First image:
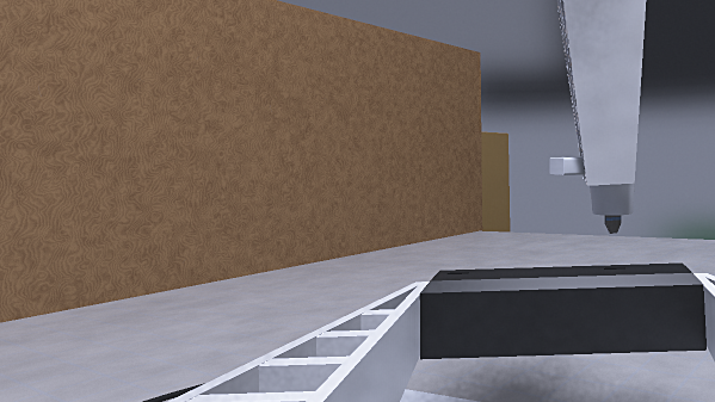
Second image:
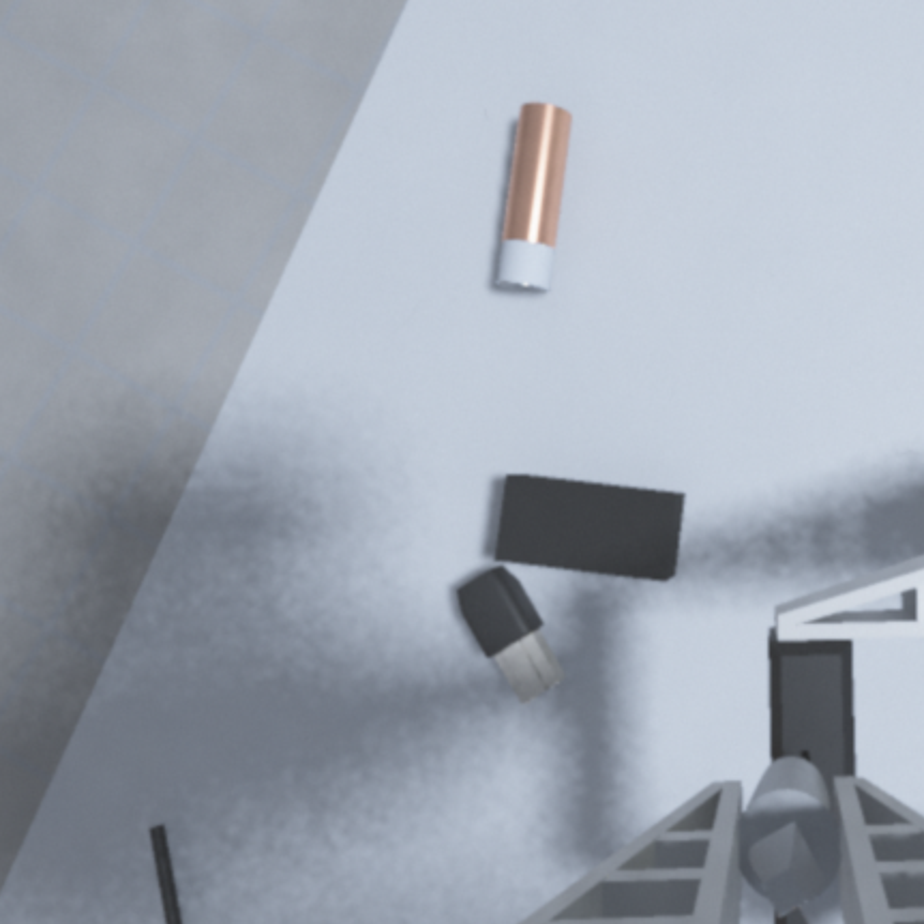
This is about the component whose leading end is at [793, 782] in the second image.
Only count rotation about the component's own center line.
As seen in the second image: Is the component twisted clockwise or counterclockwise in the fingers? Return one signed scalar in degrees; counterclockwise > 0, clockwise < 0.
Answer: 27
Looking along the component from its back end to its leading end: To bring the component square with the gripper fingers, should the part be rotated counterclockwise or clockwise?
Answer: clockwise
